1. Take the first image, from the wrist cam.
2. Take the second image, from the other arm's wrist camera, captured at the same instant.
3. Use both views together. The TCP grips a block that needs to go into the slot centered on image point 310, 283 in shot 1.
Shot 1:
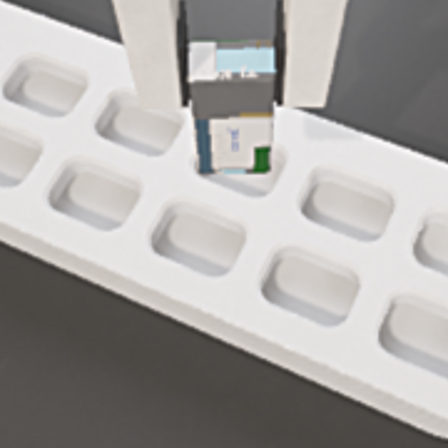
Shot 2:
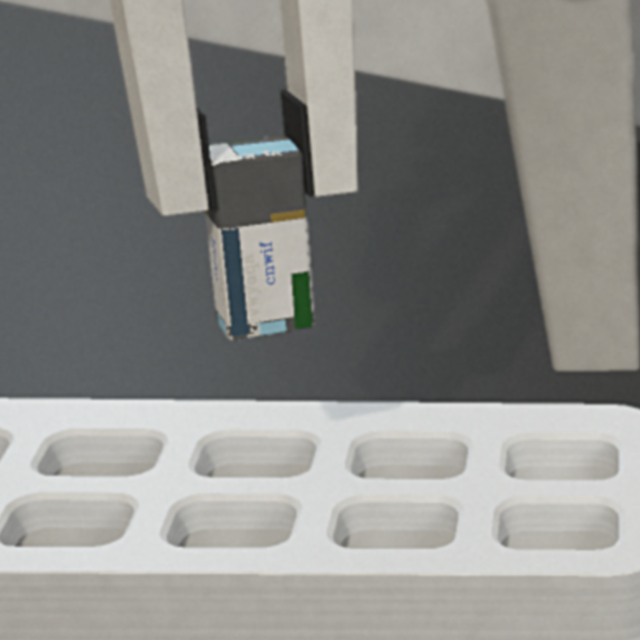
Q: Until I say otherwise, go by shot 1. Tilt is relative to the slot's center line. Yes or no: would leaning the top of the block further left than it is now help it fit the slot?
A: yes

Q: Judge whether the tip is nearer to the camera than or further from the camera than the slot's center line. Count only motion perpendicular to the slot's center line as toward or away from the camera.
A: further

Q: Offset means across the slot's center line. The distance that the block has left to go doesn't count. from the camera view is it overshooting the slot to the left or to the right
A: to the left

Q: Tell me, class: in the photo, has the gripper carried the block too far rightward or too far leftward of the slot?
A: It has carried it too far leftward.

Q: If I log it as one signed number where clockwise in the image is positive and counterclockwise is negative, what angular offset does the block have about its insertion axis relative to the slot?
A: -27°

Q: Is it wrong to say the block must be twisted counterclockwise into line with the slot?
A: Yes

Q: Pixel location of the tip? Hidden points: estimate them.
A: (234, 156)

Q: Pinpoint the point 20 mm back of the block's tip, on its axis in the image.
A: (232, 101)

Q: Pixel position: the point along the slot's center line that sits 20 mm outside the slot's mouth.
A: (313, 249)

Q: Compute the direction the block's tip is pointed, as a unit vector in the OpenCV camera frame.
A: [0.00, 0.48, 0.88]

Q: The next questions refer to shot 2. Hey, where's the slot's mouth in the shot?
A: (396, 521)

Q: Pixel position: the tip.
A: (266, 324)

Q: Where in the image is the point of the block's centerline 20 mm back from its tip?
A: (256, 219)

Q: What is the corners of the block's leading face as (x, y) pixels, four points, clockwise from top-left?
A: (218, 321), (299, 308), (313, 327), (231, 340)

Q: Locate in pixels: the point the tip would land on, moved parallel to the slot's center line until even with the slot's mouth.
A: (289, 507)

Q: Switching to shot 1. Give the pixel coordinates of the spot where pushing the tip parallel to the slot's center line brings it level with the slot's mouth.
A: (241, 236)
